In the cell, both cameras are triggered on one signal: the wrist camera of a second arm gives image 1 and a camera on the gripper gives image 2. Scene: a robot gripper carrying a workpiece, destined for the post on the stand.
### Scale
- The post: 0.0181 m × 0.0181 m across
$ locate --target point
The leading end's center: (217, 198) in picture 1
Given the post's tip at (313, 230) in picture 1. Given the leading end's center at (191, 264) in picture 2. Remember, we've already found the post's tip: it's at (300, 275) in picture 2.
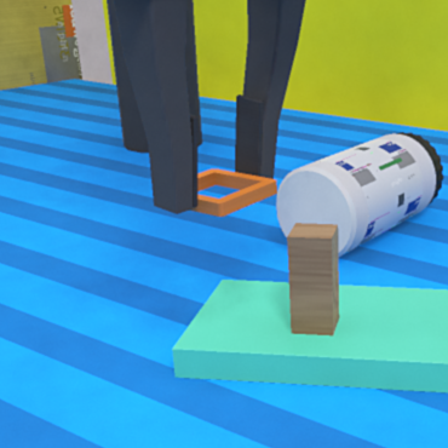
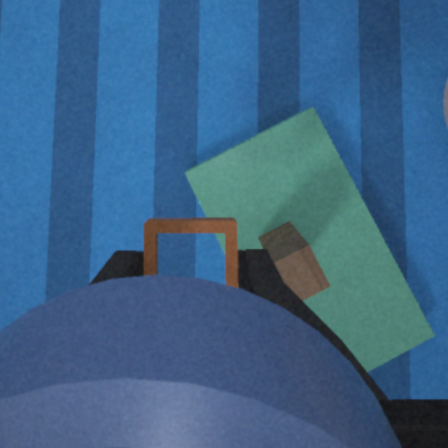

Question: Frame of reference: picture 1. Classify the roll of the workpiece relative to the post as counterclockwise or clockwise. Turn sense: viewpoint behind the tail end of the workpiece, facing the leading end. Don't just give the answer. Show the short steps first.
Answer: Across its leading end, its midline runs from (185, 191) to (251, 205)
Matched to the post, that would run from (175, 197) to (260, 199)
So it's rolled about 26° clockwise
Answer: Clockwise
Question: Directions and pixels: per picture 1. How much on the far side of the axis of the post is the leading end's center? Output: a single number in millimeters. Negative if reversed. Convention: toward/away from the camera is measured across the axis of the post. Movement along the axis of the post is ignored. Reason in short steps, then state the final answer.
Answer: Picture 1: leading end at (217, 198), post at (313, 230)
Picture 2: leading end at (191, 264), post at (300, 275)
Let g be the gap along the axis, d the offset away from picture 1's camera, and s the offset to the right in picture 1
s ≈ -36.0 mm
In picture 1 it looks 12.5 mm out along the axis: 0.95 g + 0.32 d + 0.02 s = 12.5
In picture 2 it looks -30.6 mm across the axis (right is positive): 0.98 d + 0.17 s = -30.6
Solving: g = 22.3 mm, d = -25.0 mm
Answer: -25.0
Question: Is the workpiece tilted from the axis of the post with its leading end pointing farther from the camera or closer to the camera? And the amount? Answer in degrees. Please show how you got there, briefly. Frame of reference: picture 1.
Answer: Leading end at (217, 198)
10 mm back along its center line: (215, 171)
If it were straight, that would be at (215, 171)
The difference has a component of 0.2 px closer to the camera
At about 0.72 px/mm, that's 0.2 / 0.72 = 0.3 mm
Its tail end leans asin(0.3 / 10) = 2° that way, so its leading end points farther from the camera
Answer: Farther, 2°
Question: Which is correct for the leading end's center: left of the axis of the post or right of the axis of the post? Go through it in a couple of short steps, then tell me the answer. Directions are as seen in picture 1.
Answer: Leading end at (217, 198), post at (313, 230)
Gap along the axis ≈ 22.3 mm
Pushed straight on, it lands at (222, 255)
Its miss has a component of 91.8 px left
Scale that way ≈ 2.55 px/mm
Offset = 91.8 / 2.55 = 36.0 mm
Answer: Left
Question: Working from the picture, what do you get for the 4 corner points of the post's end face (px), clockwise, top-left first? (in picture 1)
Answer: (295, 222), (338, 224), (331, 238), (287, 236)
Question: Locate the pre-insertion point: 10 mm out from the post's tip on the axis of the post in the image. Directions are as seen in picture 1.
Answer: (312, 207)
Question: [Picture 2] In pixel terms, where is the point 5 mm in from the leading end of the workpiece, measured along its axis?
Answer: (190, 269)
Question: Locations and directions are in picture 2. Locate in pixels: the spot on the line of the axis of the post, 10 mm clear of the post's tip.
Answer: (305, 285)
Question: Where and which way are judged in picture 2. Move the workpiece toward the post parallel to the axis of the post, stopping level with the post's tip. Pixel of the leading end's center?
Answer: (194, 246)
